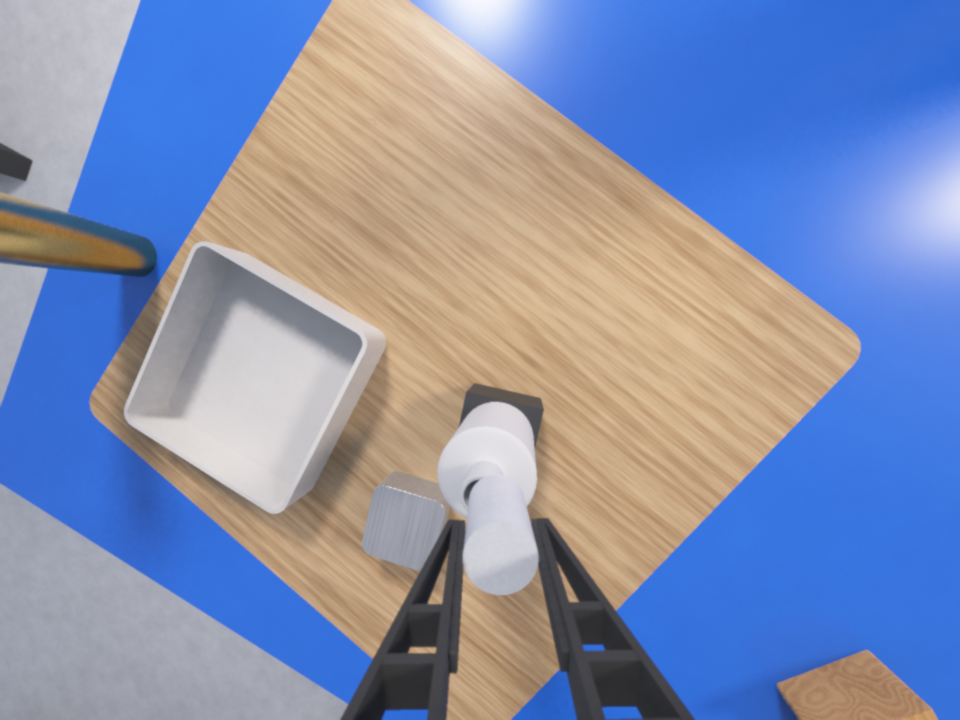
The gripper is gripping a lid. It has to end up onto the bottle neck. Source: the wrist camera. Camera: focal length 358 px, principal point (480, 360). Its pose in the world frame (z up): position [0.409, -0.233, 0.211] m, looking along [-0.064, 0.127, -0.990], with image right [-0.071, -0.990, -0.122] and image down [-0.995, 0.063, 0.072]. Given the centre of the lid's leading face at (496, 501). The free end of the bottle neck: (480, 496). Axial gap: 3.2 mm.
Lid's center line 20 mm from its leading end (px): (499, 535)
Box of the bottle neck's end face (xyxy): [459, 475, 502, 517]
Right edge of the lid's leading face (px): (523, 507)
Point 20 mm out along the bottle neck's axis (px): (471, 529)
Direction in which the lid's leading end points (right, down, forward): [0.02, -0.05, 1.00]
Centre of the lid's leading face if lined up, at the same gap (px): (479, 501)
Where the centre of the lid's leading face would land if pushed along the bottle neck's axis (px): (497, 497)

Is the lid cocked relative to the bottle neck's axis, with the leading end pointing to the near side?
No

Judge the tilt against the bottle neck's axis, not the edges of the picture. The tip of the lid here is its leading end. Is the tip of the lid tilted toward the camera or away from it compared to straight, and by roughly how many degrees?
Away from the camera, 3°

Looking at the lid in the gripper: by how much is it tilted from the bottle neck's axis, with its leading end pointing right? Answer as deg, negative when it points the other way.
-6

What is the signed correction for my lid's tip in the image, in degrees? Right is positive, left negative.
6°

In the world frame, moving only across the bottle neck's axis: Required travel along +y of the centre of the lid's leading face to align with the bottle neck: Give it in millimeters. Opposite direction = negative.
5.5

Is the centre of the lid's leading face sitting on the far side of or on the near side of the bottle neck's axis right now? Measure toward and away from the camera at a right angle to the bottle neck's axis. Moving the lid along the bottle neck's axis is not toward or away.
Near side

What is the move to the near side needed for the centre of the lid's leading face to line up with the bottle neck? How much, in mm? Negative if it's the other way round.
-1.3

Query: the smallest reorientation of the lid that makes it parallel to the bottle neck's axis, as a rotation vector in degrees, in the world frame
[-6, -1, 0]

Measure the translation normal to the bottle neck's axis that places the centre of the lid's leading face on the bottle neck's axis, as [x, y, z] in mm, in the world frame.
[0.2, 5.5, 0.0]

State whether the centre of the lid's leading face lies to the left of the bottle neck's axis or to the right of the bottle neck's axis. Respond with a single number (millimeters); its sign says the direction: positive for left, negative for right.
-5.3

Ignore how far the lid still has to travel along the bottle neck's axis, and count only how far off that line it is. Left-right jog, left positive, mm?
5.3 mm
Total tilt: 6°
